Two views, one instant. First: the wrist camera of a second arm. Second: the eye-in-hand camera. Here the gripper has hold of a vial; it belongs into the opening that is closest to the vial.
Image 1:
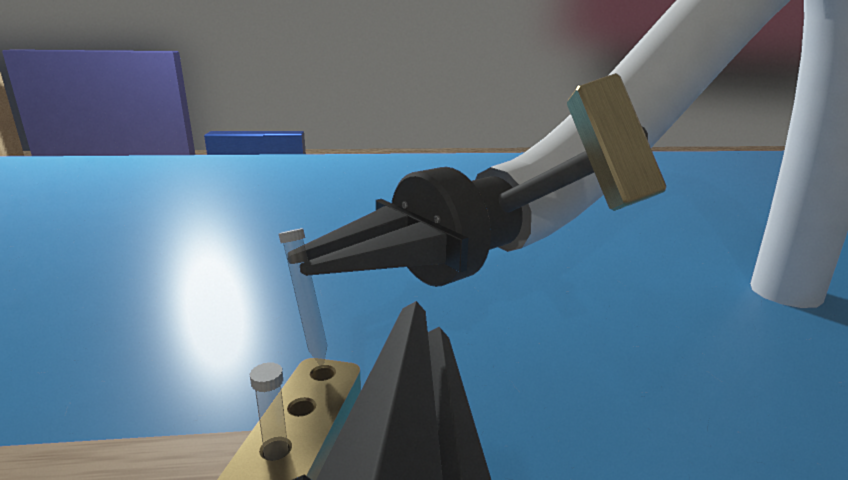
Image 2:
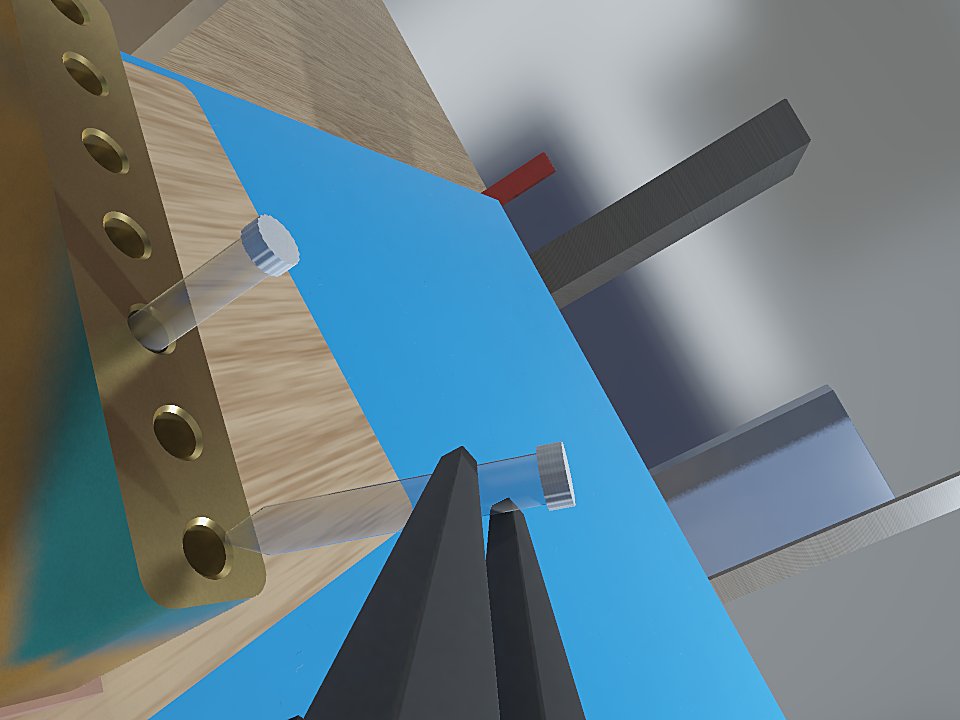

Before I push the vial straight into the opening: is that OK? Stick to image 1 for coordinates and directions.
Not yet. Swing the vial's back end 8 degrees right and 18 degrees closer to the camera, pivoting on its leading end. Then guide it straight in.
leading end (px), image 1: [321, 364]
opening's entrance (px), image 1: [322, 372]
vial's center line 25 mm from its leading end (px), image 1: [311, 322]
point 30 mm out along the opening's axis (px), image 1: [319, 327]
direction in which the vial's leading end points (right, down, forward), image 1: [0.20, 0.97, 0.11]
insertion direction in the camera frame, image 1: [-0.01, 0.93, 0.38]
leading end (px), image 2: [227, 538]
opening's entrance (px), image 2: [208, 548]
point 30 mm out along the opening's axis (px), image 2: [309, 492]
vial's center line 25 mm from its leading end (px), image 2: [333, 518]
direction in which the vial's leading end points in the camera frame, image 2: [-0.97, 0.21, 0.14]
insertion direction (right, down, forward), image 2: [-0.82, 0.47, 0.31]
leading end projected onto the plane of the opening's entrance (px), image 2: [210, 548]
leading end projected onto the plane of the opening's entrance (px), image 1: [322, 372]
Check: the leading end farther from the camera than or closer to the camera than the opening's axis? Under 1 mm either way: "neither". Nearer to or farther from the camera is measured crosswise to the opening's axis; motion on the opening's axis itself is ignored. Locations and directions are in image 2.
neither
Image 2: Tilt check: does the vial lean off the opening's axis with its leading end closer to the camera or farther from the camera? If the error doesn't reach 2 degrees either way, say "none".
closer
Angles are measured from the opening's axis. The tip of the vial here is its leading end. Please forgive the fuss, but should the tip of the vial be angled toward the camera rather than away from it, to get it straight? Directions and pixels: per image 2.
No
